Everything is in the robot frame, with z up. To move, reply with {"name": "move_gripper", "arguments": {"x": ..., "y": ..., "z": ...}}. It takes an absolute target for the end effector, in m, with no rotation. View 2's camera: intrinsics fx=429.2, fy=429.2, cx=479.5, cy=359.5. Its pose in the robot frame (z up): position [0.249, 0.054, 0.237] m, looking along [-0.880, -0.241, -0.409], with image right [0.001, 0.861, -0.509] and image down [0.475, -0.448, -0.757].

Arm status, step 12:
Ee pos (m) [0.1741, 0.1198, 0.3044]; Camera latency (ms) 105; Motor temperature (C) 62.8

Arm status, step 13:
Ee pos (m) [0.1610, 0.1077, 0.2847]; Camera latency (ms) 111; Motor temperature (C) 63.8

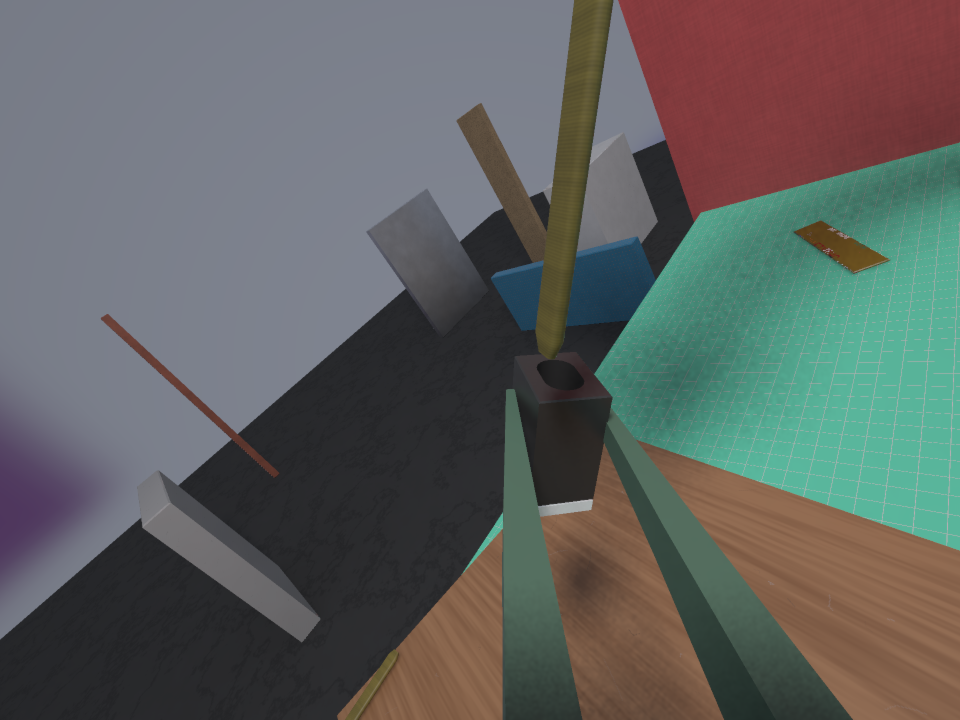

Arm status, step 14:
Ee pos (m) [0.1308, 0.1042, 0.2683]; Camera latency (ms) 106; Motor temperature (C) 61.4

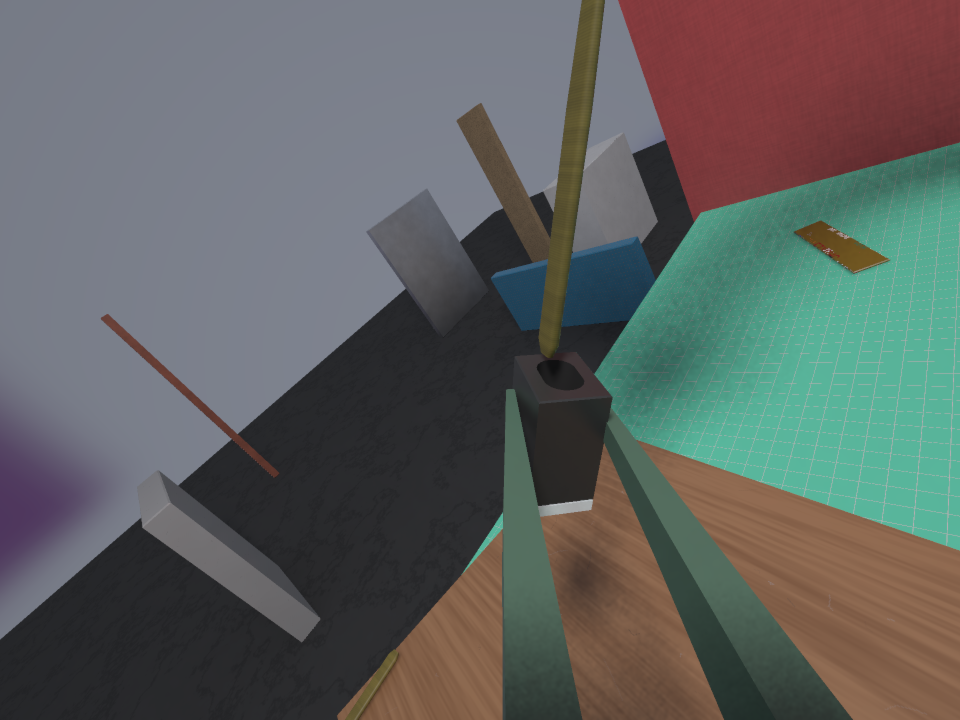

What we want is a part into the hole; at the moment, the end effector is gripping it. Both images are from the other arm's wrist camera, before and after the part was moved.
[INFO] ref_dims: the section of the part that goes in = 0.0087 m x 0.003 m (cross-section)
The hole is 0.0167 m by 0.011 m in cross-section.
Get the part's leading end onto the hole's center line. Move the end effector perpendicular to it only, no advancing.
{"name": "move_gripper", "arguments": {"x": 0.1379, "y": 0.1066, "z": 0.2668}}
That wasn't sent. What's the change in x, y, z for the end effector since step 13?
[-0.0302, -0.0035, -0.0164]
